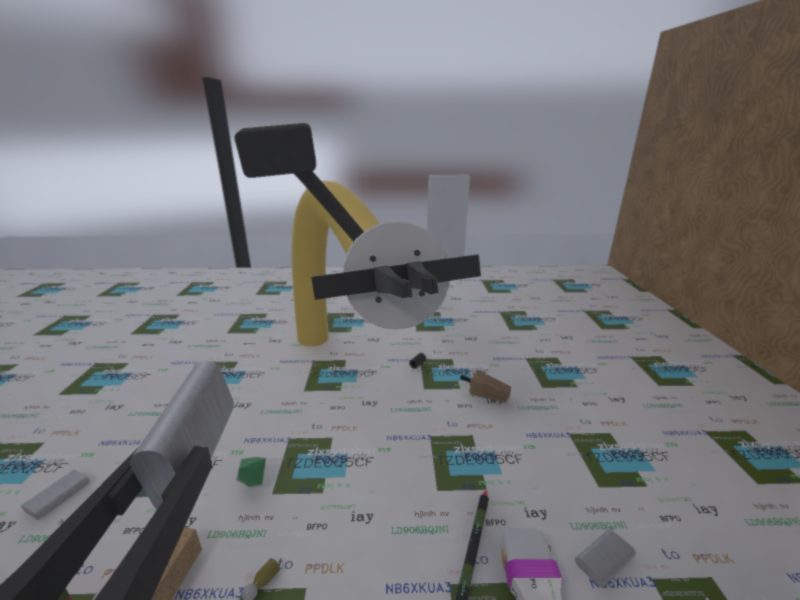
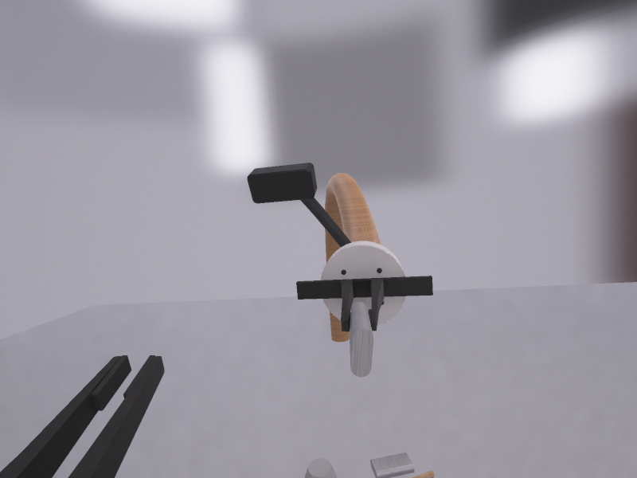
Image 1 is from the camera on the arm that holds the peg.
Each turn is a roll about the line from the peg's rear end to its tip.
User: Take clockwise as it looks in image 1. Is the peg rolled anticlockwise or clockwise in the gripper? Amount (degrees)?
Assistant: Anticlockwise, 8°
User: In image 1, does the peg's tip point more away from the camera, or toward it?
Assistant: Away
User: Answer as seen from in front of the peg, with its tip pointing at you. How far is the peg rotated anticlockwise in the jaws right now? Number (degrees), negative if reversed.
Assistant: -8
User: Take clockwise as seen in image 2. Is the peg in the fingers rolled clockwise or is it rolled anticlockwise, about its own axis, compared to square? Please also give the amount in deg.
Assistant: Clockwise, 8°
